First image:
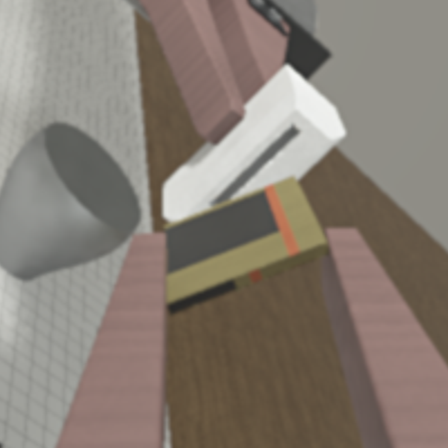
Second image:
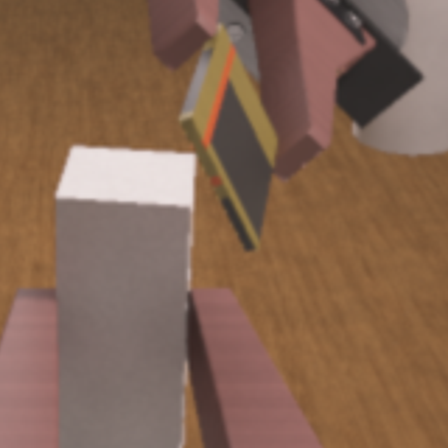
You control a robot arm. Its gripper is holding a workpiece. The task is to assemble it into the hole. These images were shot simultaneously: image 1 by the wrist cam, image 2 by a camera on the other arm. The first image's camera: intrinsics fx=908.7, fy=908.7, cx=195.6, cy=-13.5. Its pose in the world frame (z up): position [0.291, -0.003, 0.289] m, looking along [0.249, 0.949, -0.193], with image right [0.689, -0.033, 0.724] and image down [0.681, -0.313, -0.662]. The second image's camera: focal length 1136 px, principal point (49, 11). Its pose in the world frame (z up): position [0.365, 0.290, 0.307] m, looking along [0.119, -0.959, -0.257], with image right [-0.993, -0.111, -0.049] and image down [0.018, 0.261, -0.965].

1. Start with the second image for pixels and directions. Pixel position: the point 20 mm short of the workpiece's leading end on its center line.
(236, 118)
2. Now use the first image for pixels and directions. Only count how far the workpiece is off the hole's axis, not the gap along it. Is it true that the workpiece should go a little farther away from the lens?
Yes
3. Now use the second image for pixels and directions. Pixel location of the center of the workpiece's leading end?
(219, 186)
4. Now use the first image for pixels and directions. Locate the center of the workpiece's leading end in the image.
(231, 205)
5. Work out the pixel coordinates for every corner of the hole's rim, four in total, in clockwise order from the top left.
(208, 205), (292, 124), (301, 132), (217, 212)
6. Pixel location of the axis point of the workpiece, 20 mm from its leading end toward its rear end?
(241, 247)
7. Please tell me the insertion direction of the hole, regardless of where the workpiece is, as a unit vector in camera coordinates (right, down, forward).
[-0.02, -0.27, 0.96]
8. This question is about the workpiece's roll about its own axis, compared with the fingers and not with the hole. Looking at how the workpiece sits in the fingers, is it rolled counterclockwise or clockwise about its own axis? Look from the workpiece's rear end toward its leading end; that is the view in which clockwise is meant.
counterclockwise
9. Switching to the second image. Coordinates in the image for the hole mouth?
(146, 271)
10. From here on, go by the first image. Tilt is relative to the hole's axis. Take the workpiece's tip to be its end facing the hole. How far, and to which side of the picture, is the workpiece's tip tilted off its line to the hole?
2° to the left
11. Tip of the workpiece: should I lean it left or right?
Right.
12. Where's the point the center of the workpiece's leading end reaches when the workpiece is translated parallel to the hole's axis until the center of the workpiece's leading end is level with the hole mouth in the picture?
(223, 141)
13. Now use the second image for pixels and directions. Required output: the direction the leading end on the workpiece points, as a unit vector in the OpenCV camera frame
[-0.27, 0.42, -0.87]
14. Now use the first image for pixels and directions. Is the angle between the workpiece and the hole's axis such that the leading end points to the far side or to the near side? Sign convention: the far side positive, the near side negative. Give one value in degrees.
11
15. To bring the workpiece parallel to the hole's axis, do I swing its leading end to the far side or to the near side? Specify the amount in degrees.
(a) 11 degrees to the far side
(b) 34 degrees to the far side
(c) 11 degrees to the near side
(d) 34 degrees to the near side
c
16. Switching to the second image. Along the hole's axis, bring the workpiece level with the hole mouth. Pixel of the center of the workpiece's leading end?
(216, 275)
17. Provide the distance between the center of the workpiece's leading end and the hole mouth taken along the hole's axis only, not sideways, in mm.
26
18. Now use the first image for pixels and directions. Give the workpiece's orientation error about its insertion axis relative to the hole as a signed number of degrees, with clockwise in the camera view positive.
26°
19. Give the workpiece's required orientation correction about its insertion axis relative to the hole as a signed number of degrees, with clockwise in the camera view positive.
-26°
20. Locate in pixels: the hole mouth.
(254, 169)
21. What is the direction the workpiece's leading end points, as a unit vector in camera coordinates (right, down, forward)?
[-0.03, -0.08, 1.00]
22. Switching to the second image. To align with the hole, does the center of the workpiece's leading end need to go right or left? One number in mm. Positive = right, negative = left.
-9
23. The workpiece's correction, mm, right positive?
-9 mm
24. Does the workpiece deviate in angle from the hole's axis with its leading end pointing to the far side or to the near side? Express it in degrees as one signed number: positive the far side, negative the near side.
9
